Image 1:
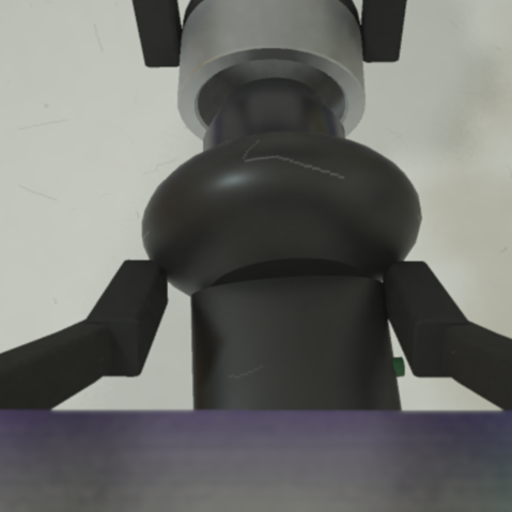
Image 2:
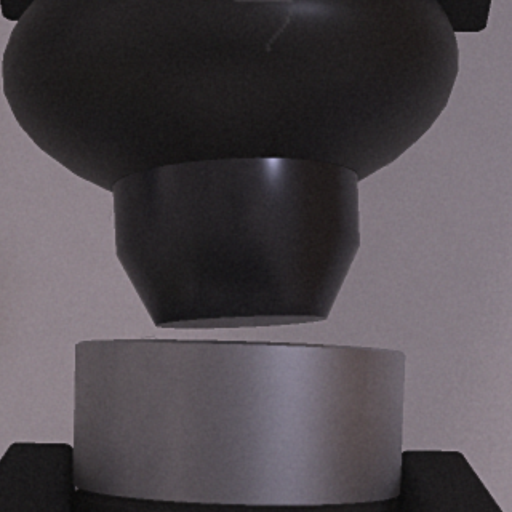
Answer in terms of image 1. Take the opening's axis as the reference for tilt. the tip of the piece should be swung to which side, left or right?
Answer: right
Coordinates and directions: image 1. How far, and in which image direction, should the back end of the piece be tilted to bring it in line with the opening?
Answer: 4.2° to the left
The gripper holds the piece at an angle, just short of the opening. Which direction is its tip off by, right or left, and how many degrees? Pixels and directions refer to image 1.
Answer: Left, 4.2 degrees
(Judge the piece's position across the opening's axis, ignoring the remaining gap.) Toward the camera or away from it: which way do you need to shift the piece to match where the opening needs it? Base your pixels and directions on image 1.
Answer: Away
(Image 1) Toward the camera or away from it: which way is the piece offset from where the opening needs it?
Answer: Toward
